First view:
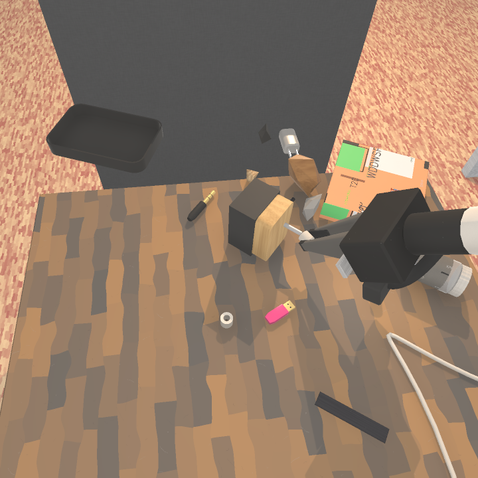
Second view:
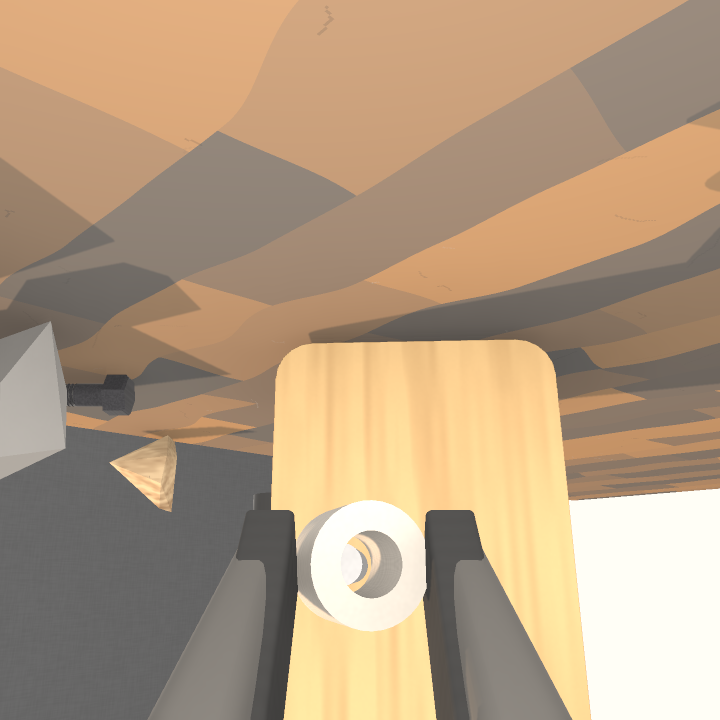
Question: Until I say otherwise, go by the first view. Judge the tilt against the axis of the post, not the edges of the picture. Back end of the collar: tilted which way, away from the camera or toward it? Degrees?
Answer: Toward the camera, 12°
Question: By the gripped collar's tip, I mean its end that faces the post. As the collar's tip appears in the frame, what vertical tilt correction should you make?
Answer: Tip tilted down
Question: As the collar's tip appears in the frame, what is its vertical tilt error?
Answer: Tip tilted up
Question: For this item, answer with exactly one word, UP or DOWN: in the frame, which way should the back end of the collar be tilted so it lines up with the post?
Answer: UP
